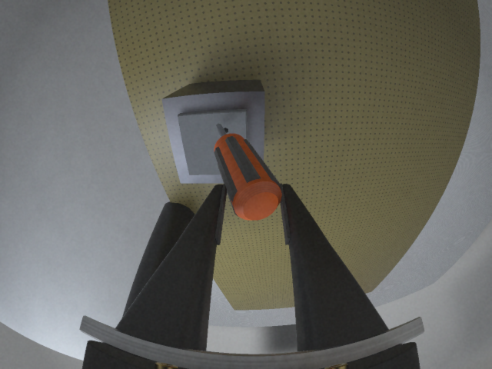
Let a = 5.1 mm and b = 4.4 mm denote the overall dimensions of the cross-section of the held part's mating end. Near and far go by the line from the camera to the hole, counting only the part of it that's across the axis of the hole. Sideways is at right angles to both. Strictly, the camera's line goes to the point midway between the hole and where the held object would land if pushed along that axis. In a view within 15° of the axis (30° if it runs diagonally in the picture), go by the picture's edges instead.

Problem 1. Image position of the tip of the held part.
(218, 126)
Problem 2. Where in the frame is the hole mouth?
(225, 130)
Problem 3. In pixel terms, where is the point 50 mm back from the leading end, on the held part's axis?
(232, 152)
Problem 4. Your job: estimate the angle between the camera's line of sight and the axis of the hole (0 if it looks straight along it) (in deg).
23 degrees
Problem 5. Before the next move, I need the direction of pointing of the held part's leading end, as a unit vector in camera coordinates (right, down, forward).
[-0.29, -0.58, 0.76]
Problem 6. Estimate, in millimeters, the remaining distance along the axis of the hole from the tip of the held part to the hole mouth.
5.5 mm
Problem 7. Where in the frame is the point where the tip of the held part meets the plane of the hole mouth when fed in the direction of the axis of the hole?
(219, 123)
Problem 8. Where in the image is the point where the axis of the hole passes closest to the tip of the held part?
(224, 132)
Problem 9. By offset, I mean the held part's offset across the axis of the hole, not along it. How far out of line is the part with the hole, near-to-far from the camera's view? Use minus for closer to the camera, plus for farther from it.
-4.1 mm
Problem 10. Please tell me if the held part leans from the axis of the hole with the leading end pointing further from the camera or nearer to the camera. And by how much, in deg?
further, 7 degrees
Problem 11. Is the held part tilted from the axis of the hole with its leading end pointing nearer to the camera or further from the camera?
further
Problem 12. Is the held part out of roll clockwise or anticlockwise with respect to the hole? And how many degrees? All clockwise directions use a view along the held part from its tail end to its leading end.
Unclear from this view: somewhere between 32 degrees clockwise and 11 degrees anticlockwise. A closer look or another angle would help.
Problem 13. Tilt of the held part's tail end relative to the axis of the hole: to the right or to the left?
right
